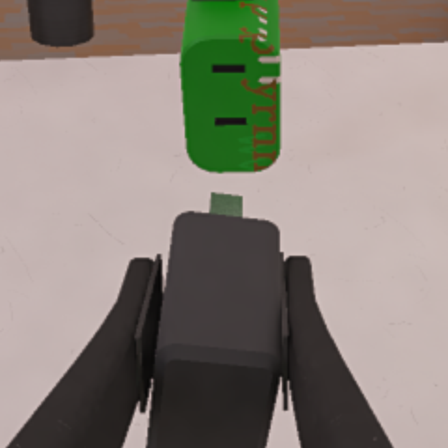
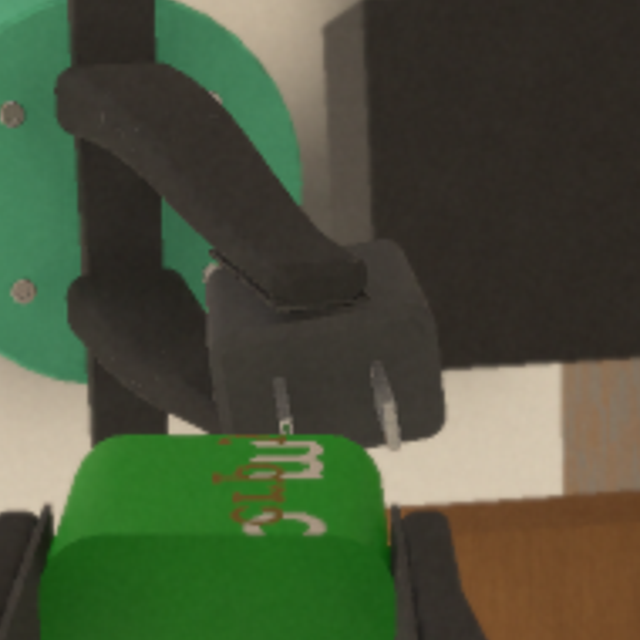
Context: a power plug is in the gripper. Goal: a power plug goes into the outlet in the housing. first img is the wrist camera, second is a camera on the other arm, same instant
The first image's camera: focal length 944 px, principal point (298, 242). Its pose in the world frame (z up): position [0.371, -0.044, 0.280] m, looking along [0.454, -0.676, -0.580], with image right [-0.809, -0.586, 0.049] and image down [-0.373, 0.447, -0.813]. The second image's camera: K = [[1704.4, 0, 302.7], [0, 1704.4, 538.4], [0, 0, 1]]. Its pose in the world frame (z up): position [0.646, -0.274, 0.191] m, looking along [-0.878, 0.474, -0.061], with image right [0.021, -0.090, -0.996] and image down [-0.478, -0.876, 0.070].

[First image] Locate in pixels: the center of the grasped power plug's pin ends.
(222, 222)

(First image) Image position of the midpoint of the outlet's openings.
(229, 95)

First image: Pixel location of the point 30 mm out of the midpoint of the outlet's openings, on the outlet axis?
(226, 182)

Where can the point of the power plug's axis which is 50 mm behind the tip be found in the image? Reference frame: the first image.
(211, 406)

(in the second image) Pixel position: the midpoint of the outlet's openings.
(198, 516)

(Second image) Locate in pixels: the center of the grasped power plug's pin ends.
(340, 436)

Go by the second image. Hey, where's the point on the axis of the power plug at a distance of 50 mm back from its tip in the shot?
(312, 319)

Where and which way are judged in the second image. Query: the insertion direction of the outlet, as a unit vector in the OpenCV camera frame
[0.00, 0.40, -0.92]

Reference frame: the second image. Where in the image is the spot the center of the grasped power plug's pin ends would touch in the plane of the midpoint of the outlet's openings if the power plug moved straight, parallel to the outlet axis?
(344, 504)

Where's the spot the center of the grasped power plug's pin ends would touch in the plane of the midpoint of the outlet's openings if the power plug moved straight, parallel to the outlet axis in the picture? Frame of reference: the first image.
(225, 159)

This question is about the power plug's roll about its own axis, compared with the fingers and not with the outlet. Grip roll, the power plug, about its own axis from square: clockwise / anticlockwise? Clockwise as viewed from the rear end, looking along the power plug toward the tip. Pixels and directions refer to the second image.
Clockwise

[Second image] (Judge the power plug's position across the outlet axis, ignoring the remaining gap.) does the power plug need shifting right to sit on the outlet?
no

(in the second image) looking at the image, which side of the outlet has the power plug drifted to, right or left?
right

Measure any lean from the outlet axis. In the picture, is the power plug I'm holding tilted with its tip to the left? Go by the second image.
No

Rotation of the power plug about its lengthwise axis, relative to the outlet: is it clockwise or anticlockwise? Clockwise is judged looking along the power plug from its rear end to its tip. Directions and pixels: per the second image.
Clockwise

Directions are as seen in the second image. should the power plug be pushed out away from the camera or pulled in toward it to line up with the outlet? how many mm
pushed out away from the camera, 2 mm

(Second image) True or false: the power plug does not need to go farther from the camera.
False

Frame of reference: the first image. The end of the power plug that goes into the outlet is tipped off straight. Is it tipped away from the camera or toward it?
away
